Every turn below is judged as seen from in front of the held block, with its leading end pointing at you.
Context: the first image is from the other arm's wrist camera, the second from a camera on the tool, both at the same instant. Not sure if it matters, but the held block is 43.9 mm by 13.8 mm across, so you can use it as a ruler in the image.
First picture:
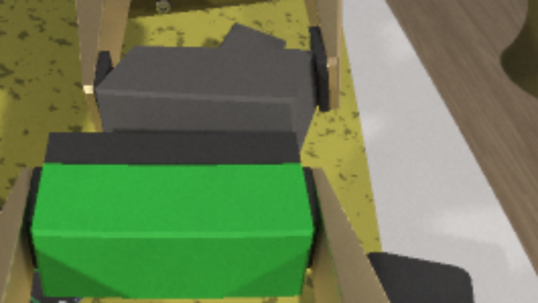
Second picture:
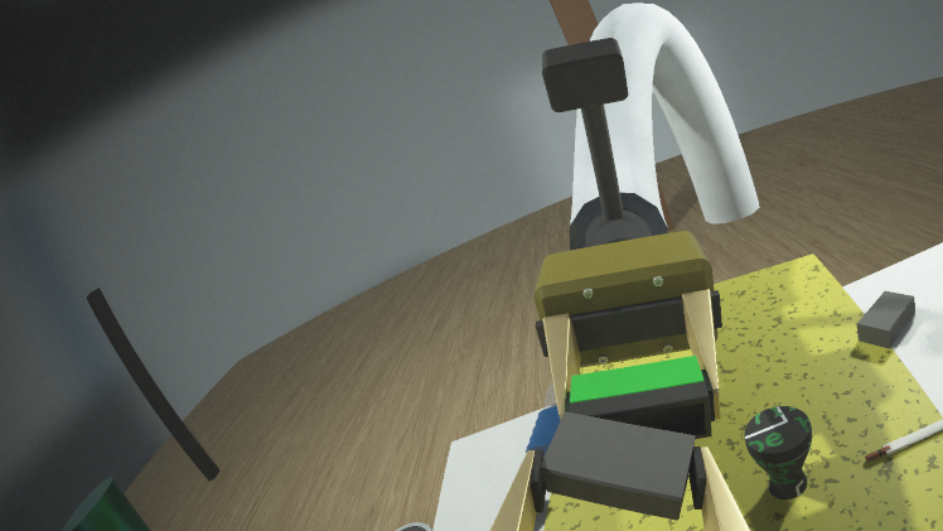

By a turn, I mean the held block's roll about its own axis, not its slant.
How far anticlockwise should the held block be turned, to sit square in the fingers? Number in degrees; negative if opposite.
2

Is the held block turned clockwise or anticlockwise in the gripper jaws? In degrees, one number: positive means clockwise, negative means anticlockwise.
2
